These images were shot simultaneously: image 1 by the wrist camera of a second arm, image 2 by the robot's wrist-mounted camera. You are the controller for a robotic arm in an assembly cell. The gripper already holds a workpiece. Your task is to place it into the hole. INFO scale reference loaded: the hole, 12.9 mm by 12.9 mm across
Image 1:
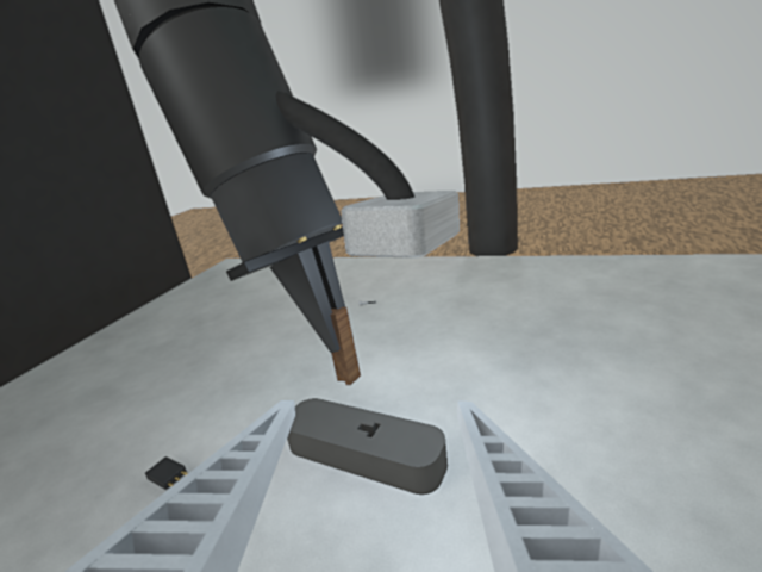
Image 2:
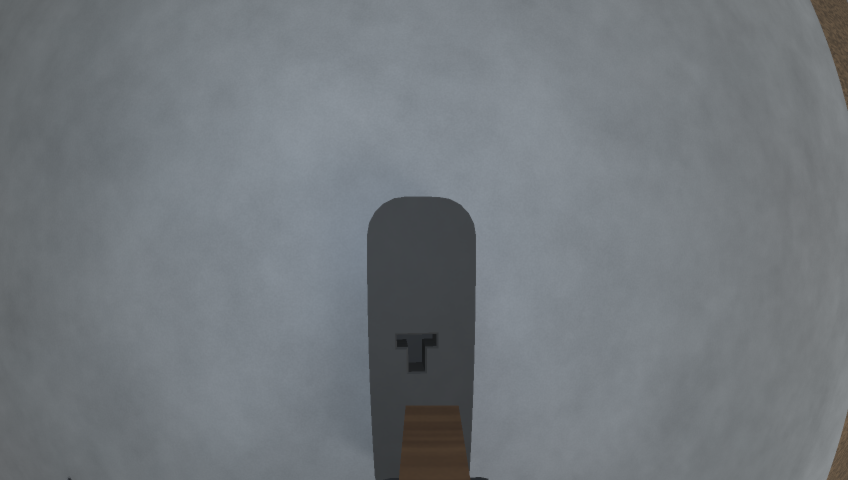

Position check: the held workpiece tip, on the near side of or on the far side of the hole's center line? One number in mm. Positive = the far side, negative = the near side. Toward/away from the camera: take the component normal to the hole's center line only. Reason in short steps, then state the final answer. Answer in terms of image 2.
Image 2: tip at [431, 426], hole at [416, 353]
Image 1: tip at [347, 379], hole at [367, 428]
Let g be the gap along the axis, d the offset away from image 2's camera, and s the offset to the right in image 2
s ≈ -1.7 mm
In image 2 it looks 18.5 mm out along the axis: 0.31 g + 0.95 d + 0.02 s = 18.5
In image 1 it looks 30.2 mm out along the axis: 0.75 g + 0.24 d - 0.61 s = 30.2
Solving: g = 36.4 mm, d = 7.6 mm
Answer: 7.6
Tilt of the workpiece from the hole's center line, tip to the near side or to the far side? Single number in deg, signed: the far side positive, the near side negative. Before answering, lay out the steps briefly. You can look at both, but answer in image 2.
Tip at [431, 426]
10 mm back along its center line: [432, 451]
If it were straight, that would be at [437, 447]
The difference has a component of 2.8 px to the far side
At about 3.69 px/mm, that's 2.8 / 3.69 = 0.8 mm
Its tail end leans asin(0.8 / 10) = 5° that way, so its tip points to the near side
Answer: -5
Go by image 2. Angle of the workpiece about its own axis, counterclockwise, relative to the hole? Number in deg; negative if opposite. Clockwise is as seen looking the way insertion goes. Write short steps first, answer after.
Across its tip, its midline runs from [405, 426] to [457, 426]
Matched to the hole, that would run from [405, 426] to [457, 426]
So it's rolled about 0°
Answer: 0
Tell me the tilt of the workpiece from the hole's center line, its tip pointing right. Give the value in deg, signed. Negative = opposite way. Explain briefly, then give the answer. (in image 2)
Tip at [431, 426]
10 mm back along its center line: [432, 451]
If it were straight, that would be at [437, 447]
The difference has a component of 6.1 px left
At about 4.6 px/mm, that's 6.1 / 4.6 = 1.3 mm
Its tail end leans asin(1.3 / 10) = 7° that way, so its tip points right
Answer: 7
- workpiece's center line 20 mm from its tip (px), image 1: [341, 350]
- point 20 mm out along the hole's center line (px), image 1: [362, 403]
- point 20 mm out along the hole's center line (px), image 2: [423, 374]
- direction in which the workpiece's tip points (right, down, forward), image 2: [0.00, -0.10, 1.00]
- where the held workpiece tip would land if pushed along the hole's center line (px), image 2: [417, 376]
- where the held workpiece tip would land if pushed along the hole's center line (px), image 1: [356, 425]
